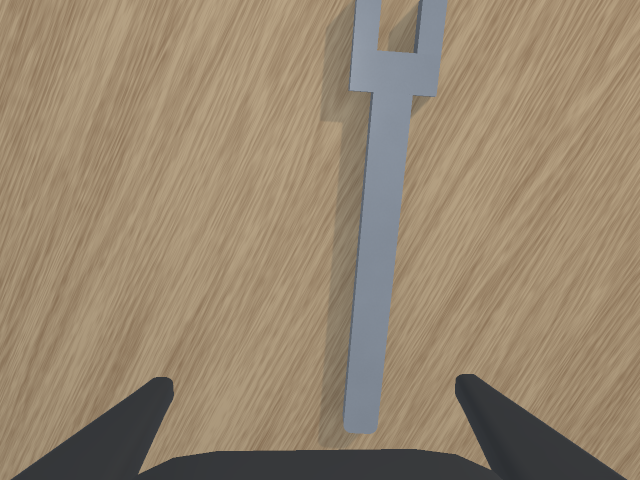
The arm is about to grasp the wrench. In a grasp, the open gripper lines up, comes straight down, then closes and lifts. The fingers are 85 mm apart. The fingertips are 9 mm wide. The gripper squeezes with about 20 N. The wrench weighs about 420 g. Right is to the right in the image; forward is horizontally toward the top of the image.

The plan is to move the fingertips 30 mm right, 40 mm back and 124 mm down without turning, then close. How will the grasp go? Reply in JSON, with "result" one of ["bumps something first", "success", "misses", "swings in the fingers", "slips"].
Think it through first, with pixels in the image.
Open fingertips: [291, 339] and [448, 338]
Their height above the table: 8 mm
Way in: clear.
The fingers overlap it by 3 mm from their tips.
Width at the pads: 18 mm
Once gripped, the pads press on it head-on.
Weight: about 420 g
Center of mass: [379, 213], 69 mm horizontally from the middle of where it's gripped
That's more twist than the pads can resist.
Answer: {"result": "swings in the fingers"}

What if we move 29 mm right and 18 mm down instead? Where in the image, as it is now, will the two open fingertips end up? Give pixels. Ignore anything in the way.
[273, 361] and [527, 358]
